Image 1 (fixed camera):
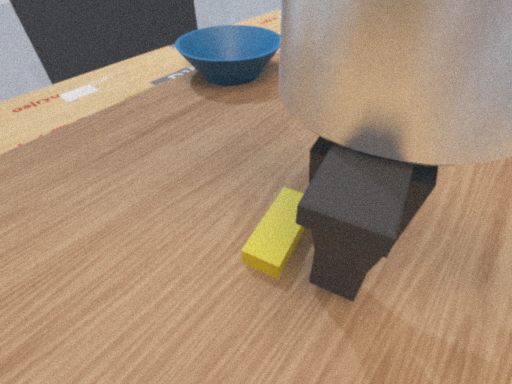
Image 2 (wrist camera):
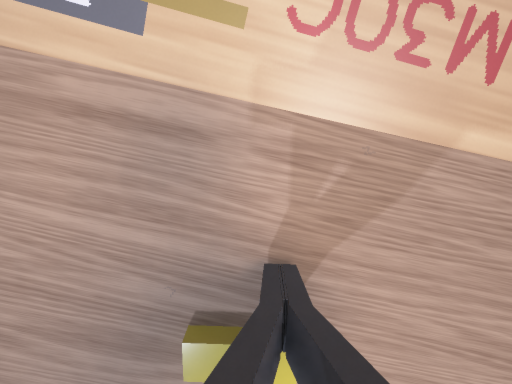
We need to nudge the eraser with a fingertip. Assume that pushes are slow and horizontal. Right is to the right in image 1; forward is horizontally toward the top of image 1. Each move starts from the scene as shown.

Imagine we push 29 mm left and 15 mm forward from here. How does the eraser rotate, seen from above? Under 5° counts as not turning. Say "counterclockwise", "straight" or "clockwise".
clockwise

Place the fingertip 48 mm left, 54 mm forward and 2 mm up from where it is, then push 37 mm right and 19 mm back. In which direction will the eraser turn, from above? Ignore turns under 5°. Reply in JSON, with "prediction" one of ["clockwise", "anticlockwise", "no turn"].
{"prediction": "clockwise"}

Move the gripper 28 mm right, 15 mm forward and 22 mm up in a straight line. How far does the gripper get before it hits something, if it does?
All the way

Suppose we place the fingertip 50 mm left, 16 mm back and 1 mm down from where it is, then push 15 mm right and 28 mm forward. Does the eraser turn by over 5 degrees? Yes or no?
No

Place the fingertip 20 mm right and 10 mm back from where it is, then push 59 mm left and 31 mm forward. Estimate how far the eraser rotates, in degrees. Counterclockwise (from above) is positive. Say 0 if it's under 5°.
-50

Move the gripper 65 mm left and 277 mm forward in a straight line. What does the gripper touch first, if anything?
The eraser

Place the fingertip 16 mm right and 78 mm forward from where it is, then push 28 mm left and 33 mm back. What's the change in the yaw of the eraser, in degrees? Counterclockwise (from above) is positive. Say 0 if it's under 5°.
0

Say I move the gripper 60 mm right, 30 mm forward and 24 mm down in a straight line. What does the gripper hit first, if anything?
The table

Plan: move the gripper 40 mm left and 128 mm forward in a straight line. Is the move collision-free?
No.

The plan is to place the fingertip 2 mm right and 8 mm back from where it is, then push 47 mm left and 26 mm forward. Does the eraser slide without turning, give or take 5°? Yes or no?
No

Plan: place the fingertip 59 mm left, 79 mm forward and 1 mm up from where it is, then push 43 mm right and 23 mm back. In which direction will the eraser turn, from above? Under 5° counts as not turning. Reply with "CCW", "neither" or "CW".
CW

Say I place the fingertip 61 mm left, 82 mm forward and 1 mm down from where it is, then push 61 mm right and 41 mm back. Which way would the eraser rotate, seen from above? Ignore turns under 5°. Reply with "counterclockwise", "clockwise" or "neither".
clockwise
